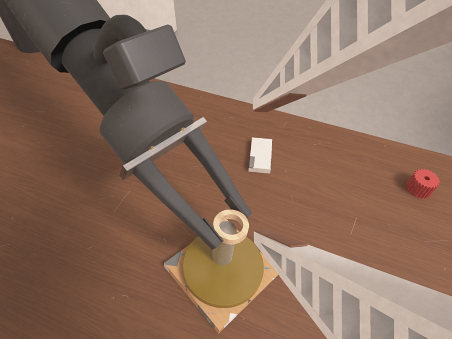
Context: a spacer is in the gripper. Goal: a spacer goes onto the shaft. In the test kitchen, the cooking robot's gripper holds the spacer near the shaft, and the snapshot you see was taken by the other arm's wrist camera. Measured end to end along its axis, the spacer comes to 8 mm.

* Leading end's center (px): (230, 229)
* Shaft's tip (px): (225, 230)
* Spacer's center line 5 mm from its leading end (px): (230, 225)
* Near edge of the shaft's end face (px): (224, 240)
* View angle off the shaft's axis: 32°
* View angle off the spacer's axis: 33°
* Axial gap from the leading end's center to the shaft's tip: 7.4 mm
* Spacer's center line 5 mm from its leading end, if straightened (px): (230, 225)
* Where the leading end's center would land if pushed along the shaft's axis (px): (229, 233)
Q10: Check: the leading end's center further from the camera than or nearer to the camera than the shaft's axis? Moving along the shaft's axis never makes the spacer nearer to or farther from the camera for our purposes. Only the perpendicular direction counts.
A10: Nearer
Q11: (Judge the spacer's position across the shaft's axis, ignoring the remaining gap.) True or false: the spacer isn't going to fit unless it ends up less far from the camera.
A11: False
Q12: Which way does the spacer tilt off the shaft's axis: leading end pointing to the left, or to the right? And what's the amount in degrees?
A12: 0°
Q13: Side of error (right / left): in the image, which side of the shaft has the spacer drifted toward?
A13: Right
